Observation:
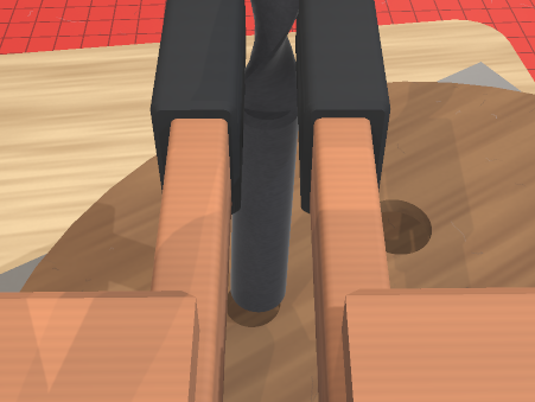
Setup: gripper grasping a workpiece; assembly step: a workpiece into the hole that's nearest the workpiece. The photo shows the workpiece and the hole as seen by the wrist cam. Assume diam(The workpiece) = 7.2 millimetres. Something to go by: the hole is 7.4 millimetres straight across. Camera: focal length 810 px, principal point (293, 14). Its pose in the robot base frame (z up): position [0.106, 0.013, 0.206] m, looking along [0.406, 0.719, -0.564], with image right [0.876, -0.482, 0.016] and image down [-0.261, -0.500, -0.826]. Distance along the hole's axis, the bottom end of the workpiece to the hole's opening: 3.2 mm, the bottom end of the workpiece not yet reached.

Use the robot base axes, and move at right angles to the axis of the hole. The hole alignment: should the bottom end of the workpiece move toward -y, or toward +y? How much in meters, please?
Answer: 0.0009 m +y
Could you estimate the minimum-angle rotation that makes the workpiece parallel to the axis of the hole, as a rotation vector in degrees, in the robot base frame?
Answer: [-1, -2, 0]
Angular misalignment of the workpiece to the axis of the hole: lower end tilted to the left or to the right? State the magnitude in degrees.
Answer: 2° left
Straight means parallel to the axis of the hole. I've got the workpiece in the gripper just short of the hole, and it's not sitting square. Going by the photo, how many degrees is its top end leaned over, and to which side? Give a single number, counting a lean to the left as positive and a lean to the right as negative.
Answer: -2°
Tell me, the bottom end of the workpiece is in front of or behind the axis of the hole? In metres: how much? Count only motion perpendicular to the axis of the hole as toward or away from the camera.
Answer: 0.0007 m in front
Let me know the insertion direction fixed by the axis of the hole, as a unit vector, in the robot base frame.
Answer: [0.00, 0.00, -1.00]
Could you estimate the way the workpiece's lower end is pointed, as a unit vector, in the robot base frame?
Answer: [-0.03, 0.02, -1.00]
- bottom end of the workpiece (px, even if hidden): (258, 291)
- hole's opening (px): (252, 302)
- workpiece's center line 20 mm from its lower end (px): (263, 183)
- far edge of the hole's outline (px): (252, 279)
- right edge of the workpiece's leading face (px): (280, 291)
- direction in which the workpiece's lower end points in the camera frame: [-0.05, 0.83, 0.56]
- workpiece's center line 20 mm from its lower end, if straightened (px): (256, 183)
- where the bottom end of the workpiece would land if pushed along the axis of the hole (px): (258, 306)
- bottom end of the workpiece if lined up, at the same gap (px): (252, 287)
